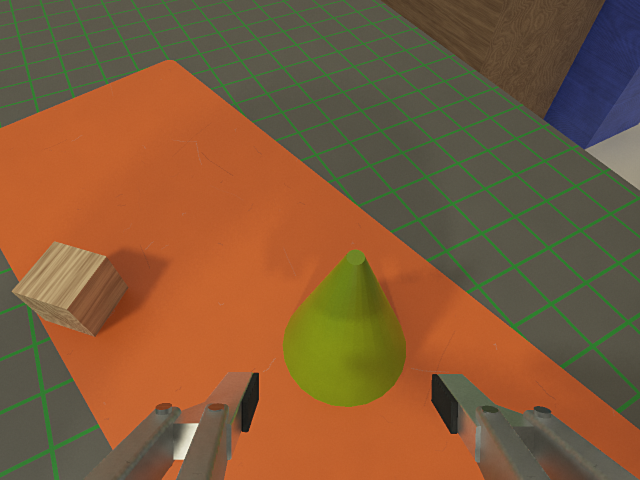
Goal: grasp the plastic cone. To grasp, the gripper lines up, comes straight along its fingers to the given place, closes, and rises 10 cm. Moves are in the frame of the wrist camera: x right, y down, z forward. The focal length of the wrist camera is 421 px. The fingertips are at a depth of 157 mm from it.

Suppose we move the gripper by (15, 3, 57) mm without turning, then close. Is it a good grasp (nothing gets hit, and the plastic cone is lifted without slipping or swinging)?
No

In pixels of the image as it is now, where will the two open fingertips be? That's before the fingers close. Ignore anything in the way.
(305, 352) and (431, 353)

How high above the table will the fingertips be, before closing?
46 mm

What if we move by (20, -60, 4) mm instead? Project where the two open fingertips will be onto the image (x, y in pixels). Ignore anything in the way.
(312, 224) and (479, 226)

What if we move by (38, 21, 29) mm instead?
(354, 409) and (499, 410)

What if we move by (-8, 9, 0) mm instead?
(238, 410) and (410, 411)

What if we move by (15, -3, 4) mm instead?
(301, 373) and (468, 375)

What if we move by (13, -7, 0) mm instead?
(292, 367) and (464, 368)

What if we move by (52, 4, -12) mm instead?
(405, 408) and (591, 410)

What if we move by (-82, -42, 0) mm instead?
(39, 273) and (211, 275)
